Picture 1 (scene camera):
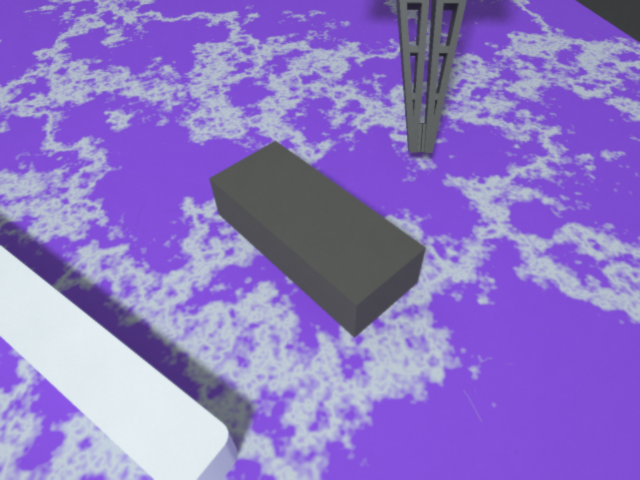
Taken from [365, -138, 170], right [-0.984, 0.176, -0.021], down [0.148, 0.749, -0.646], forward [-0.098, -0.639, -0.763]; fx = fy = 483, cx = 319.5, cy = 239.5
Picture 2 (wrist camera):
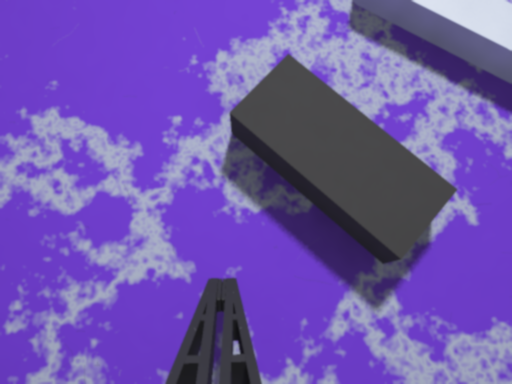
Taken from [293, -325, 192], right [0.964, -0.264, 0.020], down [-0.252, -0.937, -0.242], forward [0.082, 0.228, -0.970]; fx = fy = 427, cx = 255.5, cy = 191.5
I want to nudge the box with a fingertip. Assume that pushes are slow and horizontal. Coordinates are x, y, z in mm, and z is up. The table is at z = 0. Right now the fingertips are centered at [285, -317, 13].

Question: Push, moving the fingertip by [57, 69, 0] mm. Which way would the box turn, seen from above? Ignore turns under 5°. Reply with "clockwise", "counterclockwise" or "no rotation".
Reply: clockwise
